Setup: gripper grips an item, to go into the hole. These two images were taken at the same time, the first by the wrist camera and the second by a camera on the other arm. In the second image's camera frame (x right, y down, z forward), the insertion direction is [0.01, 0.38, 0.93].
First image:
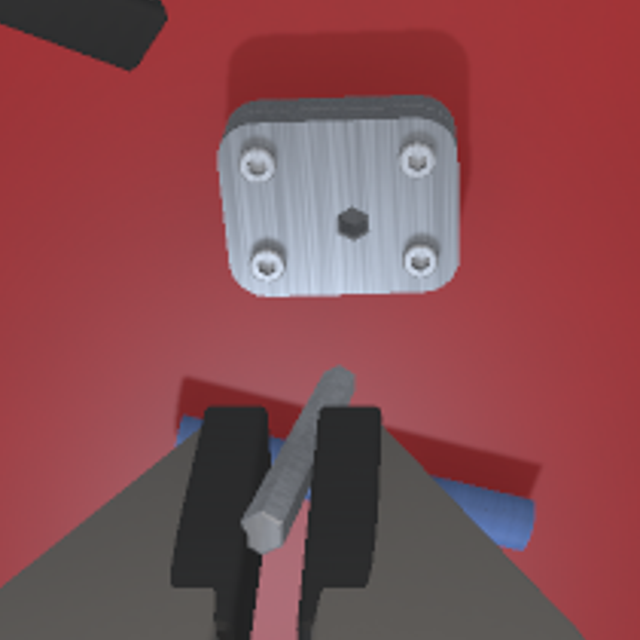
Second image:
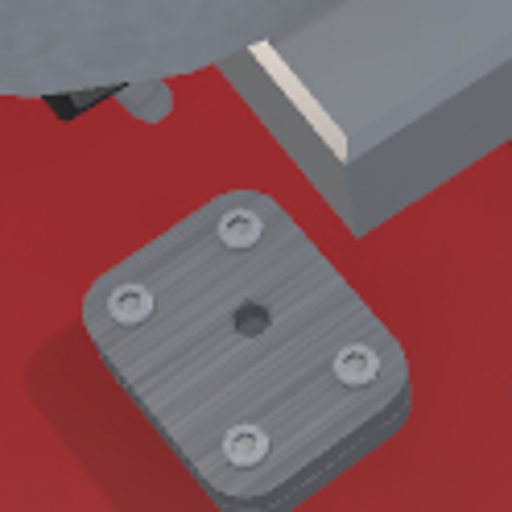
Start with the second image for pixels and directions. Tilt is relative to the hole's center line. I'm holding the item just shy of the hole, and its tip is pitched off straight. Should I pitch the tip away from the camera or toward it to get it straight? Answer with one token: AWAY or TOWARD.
TOWARD

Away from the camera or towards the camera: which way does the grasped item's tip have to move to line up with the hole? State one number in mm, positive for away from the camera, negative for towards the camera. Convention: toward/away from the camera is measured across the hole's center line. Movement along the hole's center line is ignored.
1

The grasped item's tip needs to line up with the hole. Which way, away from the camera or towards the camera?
away

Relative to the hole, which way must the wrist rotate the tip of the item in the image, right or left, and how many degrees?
Left, 11.2 degrees

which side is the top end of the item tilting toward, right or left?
left
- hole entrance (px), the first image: (352, 224)
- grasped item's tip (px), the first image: (339, 381)
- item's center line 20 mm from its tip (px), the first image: (308, 443)
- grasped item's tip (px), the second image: (153, 103)
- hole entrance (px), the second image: (250, 317)
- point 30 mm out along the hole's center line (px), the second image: (209, 183)
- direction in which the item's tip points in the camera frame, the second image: [0.14, 0.16, 0.98]
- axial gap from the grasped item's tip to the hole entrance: 47 mm
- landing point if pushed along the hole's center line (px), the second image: (229, 330)
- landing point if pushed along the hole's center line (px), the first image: (353, 206)

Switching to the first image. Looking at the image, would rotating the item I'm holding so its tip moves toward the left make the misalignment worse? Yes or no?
No

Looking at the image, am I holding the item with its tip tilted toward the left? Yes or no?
No
